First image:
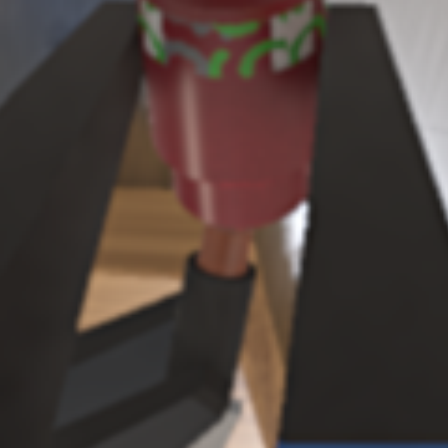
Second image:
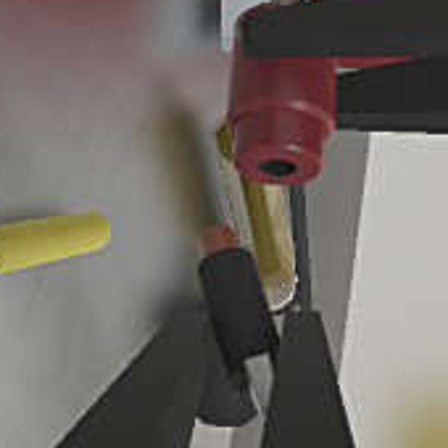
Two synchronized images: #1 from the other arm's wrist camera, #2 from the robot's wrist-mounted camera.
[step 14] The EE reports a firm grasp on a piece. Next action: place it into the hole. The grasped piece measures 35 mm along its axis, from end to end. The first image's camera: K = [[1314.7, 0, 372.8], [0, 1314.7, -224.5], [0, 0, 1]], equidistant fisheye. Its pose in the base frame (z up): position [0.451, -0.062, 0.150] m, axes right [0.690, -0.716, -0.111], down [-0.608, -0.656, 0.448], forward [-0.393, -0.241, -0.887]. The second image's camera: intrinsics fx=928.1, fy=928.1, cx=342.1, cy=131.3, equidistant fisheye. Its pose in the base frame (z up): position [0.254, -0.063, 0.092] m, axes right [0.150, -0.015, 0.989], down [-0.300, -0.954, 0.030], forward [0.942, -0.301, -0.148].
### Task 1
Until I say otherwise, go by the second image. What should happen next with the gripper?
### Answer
Swing the piece's back end 17.6° left and 14.7° farther from the camera, pivoting on its tip. Shift the piece 7.8 mm right and 1.7 mm farther from the camera. Then push it straight in.
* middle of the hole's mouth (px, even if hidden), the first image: [244, 185]
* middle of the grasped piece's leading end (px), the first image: [230, 223]
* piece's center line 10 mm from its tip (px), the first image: [213, 307]
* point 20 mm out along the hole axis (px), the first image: [255, 332]
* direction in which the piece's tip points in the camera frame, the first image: [0.20, -0.98, -0.04]
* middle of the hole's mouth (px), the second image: [277, 167]
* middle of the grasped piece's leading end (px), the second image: [216, 235]
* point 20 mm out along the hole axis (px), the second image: [271, 303]
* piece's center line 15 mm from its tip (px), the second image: [245, 330]
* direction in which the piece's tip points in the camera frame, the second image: [-0.31, -0.72, 0.62]
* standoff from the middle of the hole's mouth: 11.5 mm
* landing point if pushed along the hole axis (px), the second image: [222, 158]
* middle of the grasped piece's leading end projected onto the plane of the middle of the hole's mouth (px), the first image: [223, 136]
